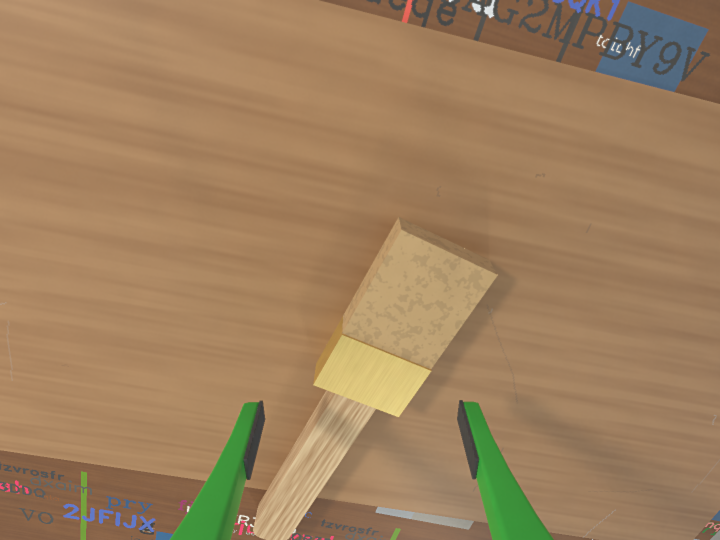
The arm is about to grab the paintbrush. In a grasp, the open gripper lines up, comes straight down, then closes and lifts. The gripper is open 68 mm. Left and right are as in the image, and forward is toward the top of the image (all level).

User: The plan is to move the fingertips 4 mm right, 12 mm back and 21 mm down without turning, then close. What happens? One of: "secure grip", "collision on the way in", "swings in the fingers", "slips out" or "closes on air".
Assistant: secure grip
